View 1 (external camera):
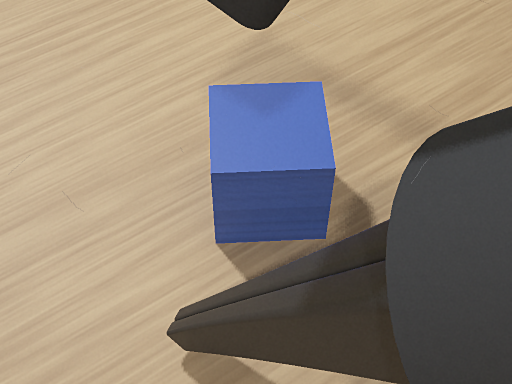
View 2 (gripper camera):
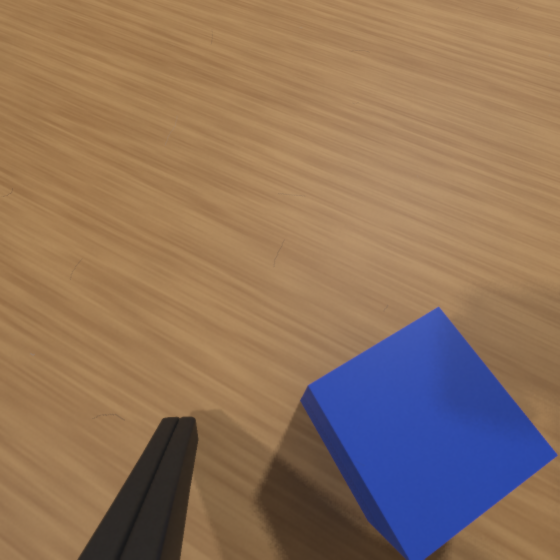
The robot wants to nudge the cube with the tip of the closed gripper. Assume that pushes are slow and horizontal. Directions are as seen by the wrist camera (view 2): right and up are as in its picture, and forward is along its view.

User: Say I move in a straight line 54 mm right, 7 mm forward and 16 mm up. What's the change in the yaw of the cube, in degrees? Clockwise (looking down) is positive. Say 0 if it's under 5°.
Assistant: 23

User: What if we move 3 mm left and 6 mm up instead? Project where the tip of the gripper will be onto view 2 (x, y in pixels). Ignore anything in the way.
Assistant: (172, 406)
